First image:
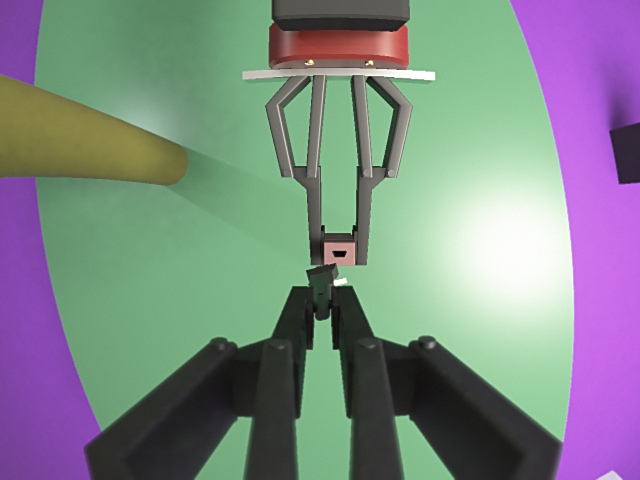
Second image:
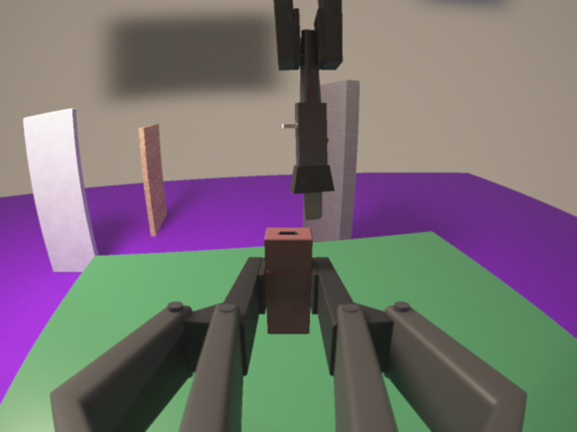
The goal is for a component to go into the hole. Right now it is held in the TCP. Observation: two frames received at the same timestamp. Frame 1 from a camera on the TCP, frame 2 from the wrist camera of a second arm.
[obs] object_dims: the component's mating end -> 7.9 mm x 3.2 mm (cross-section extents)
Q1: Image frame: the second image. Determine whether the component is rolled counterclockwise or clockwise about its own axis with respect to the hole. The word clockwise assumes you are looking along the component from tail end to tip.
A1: Counterclockwise

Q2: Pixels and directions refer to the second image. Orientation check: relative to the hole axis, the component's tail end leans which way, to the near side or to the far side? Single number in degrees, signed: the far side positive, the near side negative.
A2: 0

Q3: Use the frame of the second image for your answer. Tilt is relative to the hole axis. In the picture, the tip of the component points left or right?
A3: right

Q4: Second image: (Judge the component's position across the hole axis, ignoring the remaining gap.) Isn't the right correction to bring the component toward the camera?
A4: Yes

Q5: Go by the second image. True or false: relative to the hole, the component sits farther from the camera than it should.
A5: True

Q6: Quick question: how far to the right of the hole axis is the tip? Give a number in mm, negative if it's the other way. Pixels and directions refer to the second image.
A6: 9.9

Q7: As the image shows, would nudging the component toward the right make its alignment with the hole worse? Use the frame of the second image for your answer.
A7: Yes
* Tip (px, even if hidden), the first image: (322, 267)
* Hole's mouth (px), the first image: (339, 254)
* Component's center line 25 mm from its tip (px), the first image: (322, 278)
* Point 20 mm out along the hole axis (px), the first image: (340, 260)
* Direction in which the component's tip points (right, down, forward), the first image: [0.01, -0.15, 0.99]
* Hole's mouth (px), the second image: (288, 232)
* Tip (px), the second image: (312, 218)
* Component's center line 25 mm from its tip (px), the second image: (311, 160)
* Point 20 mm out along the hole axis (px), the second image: (288, 184)
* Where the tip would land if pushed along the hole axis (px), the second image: (312, 227)
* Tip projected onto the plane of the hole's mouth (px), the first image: (322, 265)
